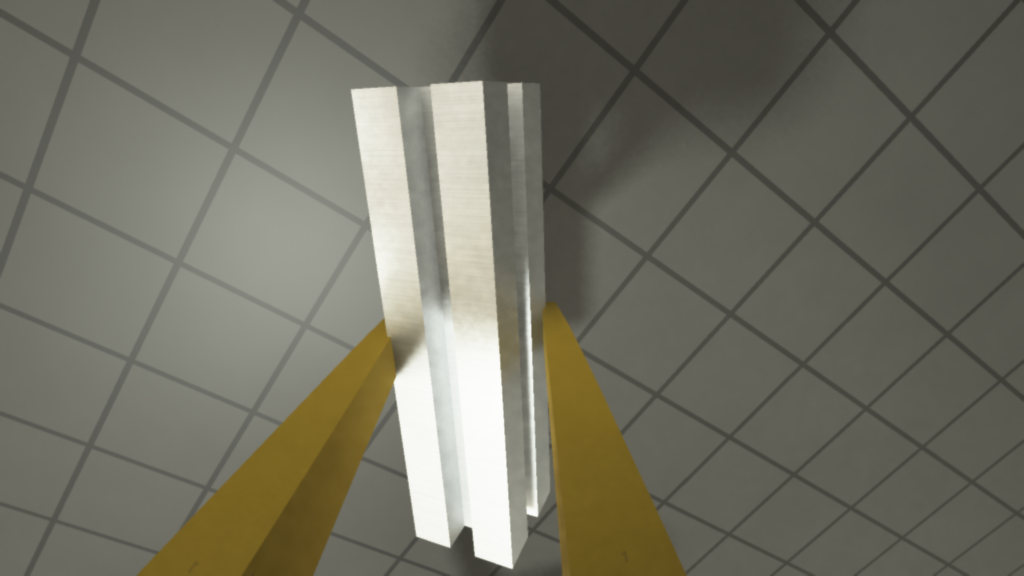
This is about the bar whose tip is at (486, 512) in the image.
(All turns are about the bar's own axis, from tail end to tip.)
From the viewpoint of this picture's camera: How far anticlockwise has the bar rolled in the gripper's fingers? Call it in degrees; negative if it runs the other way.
-22

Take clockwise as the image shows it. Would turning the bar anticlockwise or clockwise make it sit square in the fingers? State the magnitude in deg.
22° anticlockwise
